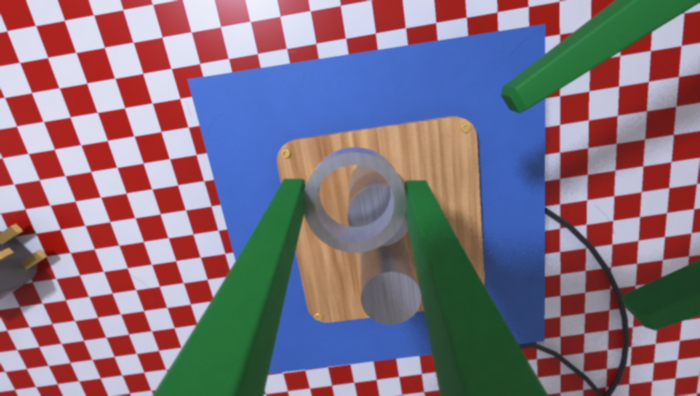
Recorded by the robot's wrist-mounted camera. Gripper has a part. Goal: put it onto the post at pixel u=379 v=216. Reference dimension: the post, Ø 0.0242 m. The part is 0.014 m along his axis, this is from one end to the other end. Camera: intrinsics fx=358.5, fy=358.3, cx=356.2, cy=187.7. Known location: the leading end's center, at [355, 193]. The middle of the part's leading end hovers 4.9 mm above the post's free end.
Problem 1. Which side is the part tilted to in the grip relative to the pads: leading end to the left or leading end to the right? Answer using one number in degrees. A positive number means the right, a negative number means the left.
1
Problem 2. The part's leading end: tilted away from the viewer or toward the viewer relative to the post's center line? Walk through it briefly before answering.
Leading end at [355, 193]
10 mm back along its center line: [354, 200]
If it were straight, that would be at [354, 202]
The difference has a component of 1.5 px toward the viewer
At about 2.92 px/mm, that's 1.5 / 2.92 = 0.5 mm
Its rear end leans asin(0.5 / 10) = 3° that way, so its leading end points away from the viewer
Answer: Away
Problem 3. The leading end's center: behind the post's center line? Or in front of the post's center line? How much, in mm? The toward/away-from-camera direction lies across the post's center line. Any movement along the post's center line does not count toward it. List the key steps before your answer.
Leading end at [355, 193], post at [379, 216]
Gap along the axis ≈ 4.9 mm
Pushed straight on, it lands at [355, 189]
Its miss has a component of 29.5 px toward the viewer
Scale that way ≈ 2.57 px/mm
Offset = 29.5 / 2.57 = 11.5 mm
Answer: 11.5 mm in front
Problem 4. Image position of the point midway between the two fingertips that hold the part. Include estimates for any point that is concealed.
[354, 191]
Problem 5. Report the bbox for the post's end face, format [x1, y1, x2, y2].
[347, 185, 412, 246]
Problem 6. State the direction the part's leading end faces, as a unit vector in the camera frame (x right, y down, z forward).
[0.01, -0.23, 0.97]
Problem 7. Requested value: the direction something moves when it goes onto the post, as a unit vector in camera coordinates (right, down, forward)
[0.00, -0.28, 0.96]
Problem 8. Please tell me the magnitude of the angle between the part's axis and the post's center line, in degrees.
3
